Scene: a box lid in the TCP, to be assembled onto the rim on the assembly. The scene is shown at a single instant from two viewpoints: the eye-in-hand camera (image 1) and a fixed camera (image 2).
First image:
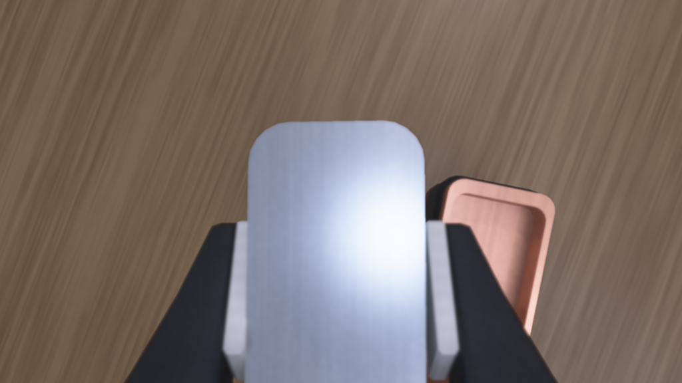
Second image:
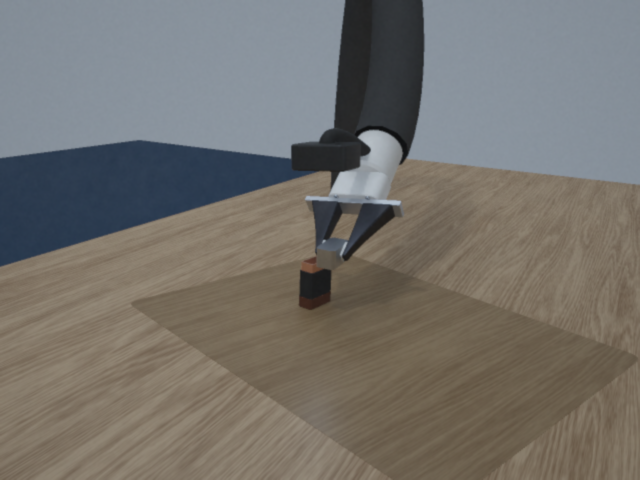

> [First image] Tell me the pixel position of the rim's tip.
[481, 297]
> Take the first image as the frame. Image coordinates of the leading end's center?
[348, 276]
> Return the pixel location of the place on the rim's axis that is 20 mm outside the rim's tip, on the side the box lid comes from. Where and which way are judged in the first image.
[508, 322]
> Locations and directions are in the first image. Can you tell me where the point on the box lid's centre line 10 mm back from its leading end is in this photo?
[341, 280]
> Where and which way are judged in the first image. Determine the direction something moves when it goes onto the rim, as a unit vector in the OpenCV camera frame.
[0.09, 0.03, 1.00]
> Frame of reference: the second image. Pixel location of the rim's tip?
[316, 259]
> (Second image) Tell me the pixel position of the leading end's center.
[332, 262]
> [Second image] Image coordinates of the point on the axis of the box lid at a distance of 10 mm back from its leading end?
[332, 252]
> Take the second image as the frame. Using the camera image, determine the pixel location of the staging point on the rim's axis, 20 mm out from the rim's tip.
[317, 239]
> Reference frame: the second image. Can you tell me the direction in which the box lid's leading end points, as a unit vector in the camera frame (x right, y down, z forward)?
[-0.02, 0.94, 0.34]
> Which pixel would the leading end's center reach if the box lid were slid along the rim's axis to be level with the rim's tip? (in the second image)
[332, 263]
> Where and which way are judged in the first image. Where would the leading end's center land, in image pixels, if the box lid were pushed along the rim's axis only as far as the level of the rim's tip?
[349, 275]
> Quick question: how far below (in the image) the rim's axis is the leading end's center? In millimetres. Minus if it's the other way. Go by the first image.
-3
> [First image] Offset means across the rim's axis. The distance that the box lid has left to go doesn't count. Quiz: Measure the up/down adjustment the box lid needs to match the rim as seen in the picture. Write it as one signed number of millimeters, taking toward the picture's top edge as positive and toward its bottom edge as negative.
-3 mm
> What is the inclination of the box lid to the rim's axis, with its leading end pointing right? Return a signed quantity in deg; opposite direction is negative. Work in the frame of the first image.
1
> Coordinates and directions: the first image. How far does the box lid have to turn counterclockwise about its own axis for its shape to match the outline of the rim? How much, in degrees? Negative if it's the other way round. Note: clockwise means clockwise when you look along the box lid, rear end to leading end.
-12
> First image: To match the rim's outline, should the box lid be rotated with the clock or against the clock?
with
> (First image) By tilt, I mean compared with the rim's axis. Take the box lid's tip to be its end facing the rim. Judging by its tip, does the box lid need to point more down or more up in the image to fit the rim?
up
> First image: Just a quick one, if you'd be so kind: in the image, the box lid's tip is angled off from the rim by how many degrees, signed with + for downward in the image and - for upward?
+3°
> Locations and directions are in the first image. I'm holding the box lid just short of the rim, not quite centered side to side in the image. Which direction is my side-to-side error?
Leftward.
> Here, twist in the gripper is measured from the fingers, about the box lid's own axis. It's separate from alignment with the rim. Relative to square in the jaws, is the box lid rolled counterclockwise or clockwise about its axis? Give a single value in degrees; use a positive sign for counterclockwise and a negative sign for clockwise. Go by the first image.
0
